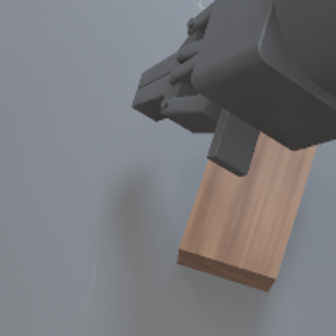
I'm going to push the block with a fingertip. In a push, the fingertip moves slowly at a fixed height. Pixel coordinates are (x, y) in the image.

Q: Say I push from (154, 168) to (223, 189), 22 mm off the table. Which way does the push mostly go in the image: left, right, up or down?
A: right

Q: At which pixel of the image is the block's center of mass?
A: (246, 203)

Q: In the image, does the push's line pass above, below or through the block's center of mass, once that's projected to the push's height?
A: Through it

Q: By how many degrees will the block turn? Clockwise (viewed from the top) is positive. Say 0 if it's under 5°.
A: 0
